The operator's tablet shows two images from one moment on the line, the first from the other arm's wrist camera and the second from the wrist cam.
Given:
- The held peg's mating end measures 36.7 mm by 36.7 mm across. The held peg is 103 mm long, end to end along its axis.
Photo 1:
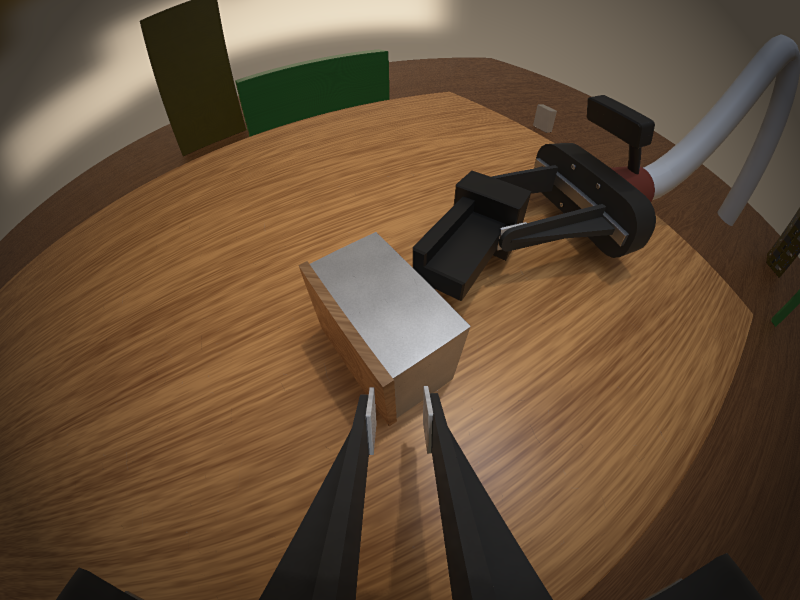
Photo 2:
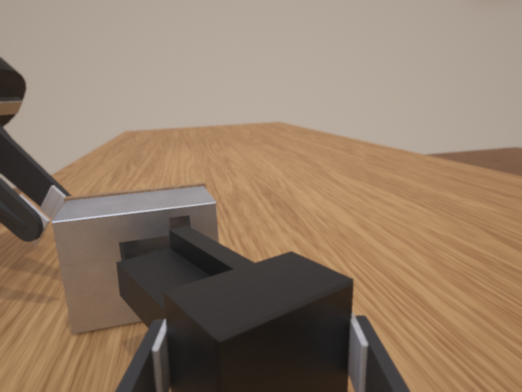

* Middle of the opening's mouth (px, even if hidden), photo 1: (409, 292)
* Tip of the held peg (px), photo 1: (436, 281)
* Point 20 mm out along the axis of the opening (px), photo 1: (435, 277)
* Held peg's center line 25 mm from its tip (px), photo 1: (454, 258)
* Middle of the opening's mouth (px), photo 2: (157, 253)
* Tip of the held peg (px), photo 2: (154, 267)
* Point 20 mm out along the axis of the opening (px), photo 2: (159, 267)
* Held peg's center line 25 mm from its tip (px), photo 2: (176, 286)
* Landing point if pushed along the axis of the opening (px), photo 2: (153, 254)
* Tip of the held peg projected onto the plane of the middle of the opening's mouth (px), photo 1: (411, 295)

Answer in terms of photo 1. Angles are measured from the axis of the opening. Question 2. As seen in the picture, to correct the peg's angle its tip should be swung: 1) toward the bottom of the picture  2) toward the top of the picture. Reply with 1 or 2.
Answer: 2

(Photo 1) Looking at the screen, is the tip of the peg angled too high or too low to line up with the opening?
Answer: Too low

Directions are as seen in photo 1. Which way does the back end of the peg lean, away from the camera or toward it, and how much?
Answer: Away from the camera, 13 degrees.

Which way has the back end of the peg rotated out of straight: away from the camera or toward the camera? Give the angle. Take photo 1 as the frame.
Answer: Away from the camera, 13°

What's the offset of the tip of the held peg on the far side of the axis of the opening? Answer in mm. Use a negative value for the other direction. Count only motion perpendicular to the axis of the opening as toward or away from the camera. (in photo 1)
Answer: -1.1

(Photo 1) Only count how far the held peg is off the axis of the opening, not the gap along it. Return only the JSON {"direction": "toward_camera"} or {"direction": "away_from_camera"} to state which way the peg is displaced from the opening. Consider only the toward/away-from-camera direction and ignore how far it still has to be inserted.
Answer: {"direction": "toward_camera"}
